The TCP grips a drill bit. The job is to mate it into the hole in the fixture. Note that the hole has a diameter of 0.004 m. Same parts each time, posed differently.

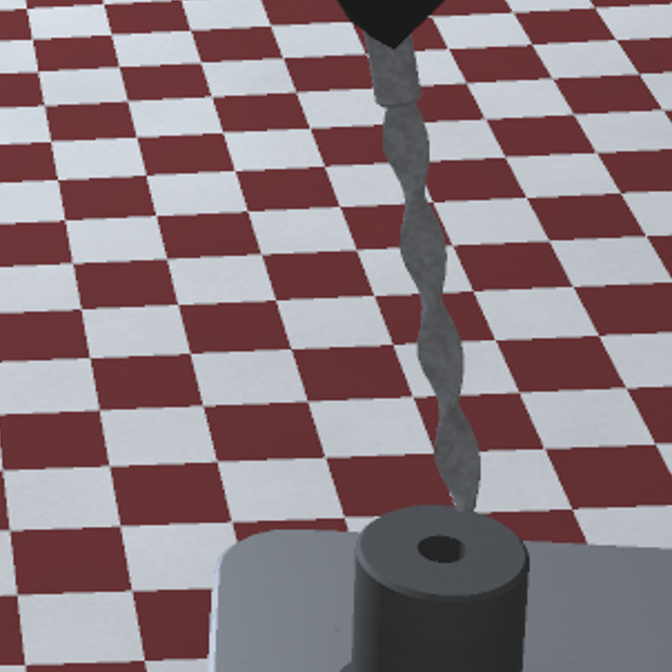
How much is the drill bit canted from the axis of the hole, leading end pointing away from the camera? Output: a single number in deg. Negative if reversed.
-12
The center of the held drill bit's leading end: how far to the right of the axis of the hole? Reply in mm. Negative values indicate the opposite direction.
1.6
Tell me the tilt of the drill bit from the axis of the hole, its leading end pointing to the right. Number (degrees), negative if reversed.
11
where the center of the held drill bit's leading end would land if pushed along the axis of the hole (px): (461, 573)

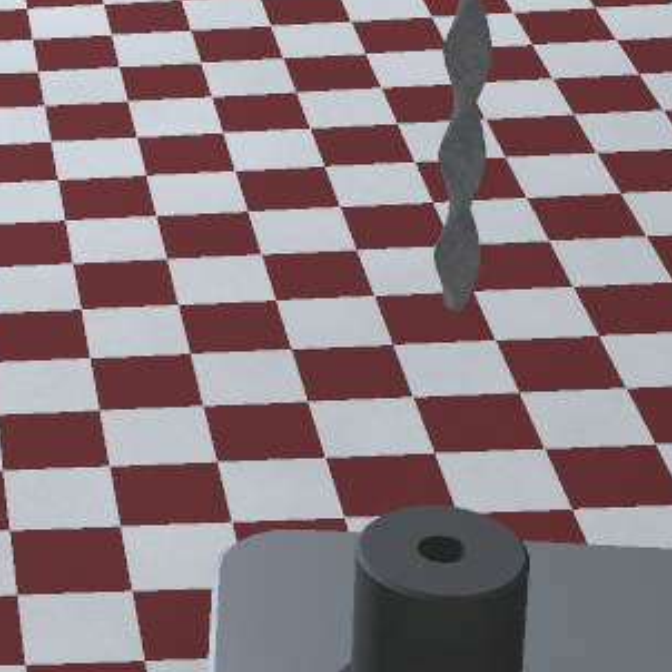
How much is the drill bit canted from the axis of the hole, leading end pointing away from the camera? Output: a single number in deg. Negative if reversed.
0
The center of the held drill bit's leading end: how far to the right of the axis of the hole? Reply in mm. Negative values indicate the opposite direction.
0.0
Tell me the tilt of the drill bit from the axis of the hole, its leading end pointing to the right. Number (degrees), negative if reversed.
0
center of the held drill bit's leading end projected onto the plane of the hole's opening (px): (442, 549)

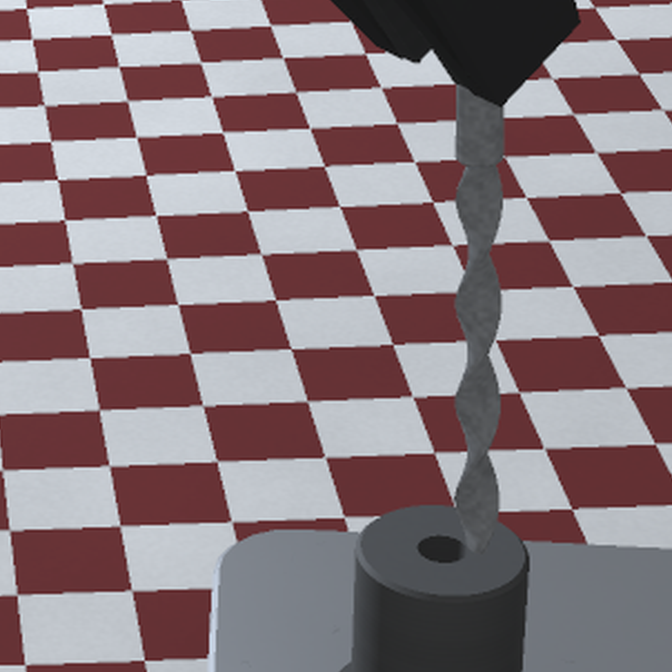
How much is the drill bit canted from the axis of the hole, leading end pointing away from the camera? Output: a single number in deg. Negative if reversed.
-3
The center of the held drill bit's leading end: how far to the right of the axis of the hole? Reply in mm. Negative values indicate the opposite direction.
2.7
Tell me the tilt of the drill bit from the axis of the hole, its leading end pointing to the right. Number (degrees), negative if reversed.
2
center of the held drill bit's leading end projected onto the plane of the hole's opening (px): (475, 570)

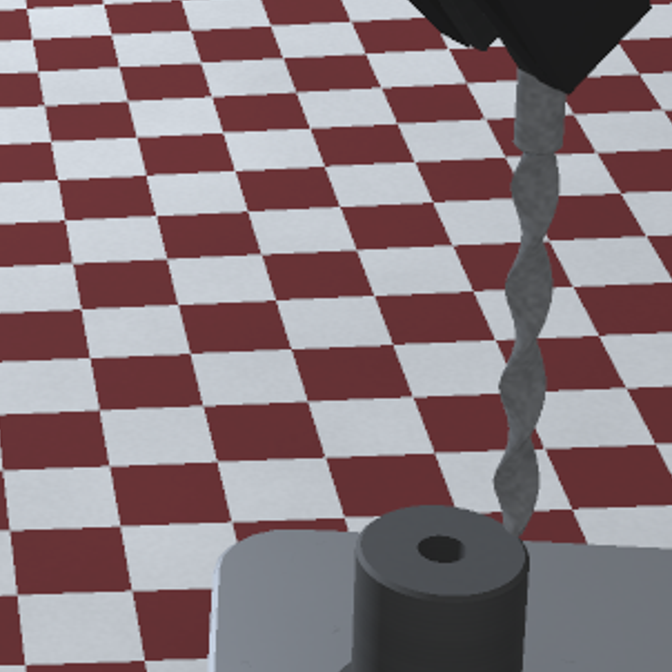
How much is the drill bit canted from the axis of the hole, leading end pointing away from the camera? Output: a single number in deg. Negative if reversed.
0
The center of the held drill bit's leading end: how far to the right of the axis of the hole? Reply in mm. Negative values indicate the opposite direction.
5.5
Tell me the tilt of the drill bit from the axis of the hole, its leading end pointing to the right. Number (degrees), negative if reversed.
0
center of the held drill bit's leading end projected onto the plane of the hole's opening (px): (509, 581)

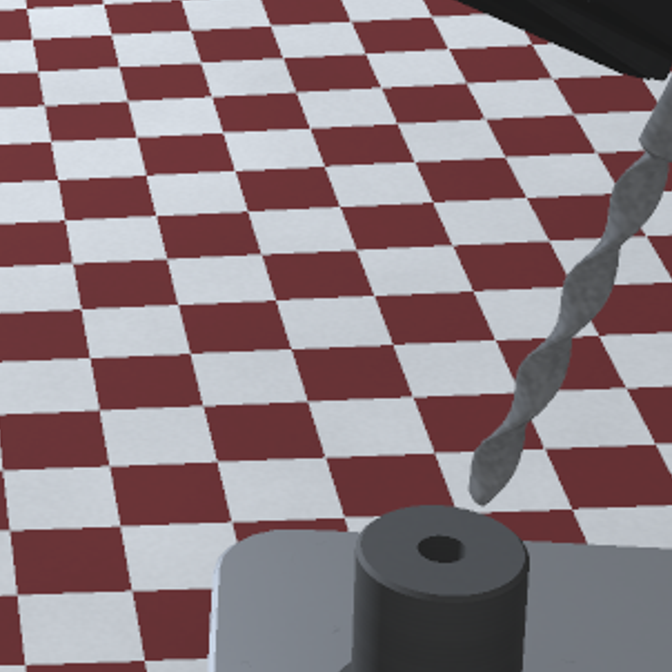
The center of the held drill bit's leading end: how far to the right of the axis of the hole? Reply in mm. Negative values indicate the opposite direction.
2.6
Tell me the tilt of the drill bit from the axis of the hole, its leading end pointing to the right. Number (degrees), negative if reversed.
-20
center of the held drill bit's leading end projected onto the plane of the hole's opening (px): (475, 538)

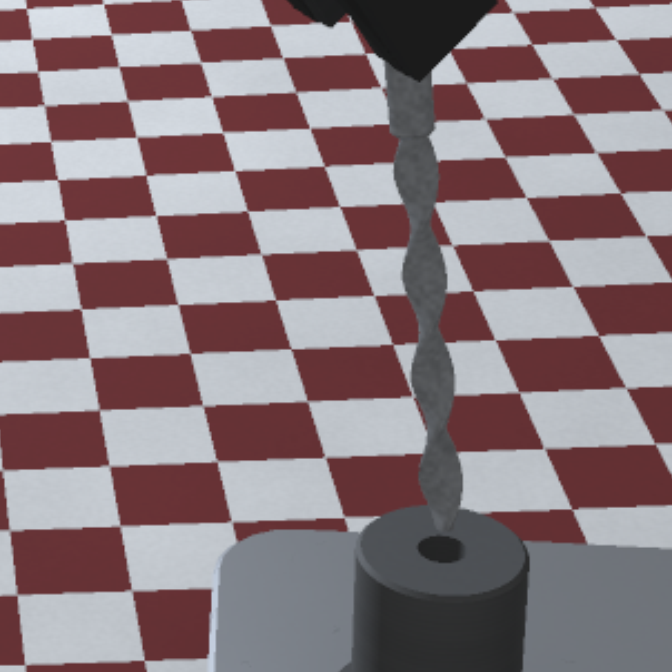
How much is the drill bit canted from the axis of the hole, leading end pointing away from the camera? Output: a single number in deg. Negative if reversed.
-10
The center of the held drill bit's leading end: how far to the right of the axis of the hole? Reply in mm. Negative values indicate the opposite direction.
0.1
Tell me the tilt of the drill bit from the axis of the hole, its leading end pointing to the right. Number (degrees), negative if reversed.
7
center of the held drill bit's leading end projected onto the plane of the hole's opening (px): (443, 541)
